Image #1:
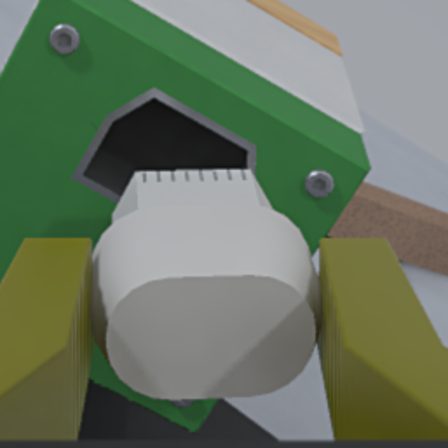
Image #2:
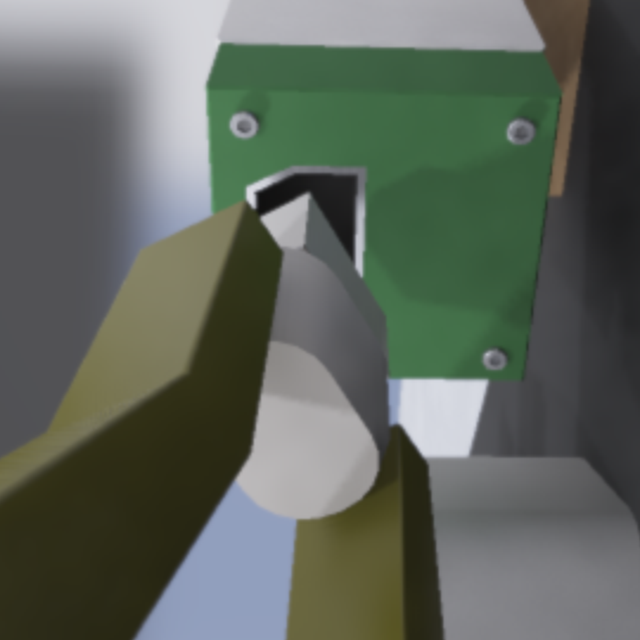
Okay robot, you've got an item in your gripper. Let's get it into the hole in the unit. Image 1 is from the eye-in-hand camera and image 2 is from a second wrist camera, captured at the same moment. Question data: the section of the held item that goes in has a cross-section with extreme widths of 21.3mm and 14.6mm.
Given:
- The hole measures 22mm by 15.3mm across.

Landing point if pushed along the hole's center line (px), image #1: [195, 181]
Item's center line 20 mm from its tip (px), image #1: [203, 287]
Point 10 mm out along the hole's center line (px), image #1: [172, 191]
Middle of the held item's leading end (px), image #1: [193, 221]
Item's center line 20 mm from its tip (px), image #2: [293, 362]
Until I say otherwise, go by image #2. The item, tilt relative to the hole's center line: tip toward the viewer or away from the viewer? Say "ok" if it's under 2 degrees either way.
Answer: Away
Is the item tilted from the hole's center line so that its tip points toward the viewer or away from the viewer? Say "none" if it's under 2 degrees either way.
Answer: Away
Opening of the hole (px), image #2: [305, 236]
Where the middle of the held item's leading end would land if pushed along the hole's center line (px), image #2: [306, 216]
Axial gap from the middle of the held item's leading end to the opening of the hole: 0.0164 m
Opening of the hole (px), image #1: [174, 168]
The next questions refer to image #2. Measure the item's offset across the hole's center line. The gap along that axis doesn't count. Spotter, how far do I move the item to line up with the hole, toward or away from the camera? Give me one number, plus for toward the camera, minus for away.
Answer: -3.5 mm
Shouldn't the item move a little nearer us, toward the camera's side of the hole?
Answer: No
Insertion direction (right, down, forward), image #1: [0.01, -0.42, 0.91]
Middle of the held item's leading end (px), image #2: [301, 278]
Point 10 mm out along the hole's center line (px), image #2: [302, 273]
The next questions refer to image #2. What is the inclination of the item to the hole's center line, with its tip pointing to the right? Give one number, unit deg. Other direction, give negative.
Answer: 1
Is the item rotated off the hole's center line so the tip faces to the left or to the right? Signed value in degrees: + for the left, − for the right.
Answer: -1
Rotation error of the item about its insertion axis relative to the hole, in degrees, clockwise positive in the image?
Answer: -30
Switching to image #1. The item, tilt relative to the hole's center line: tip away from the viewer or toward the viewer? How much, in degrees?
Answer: Toward, 2 degrees
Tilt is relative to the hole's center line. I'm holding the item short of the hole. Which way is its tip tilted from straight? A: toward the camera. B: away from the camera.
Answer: A
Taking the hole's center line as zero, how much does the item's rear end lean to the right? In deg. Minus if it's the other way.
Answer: 5
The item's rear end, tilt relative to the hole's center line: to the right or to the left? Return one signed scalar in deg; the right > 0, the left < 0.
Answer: 5
